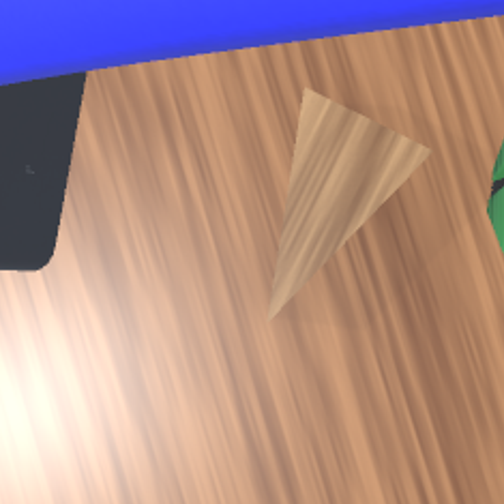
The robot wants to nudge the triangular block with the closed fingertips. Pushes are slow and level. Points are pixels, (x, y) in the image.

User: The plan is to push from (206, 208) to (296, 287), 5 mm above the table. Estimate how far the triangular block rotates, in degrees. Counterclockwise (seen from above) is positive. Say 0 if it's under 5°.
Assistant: 25
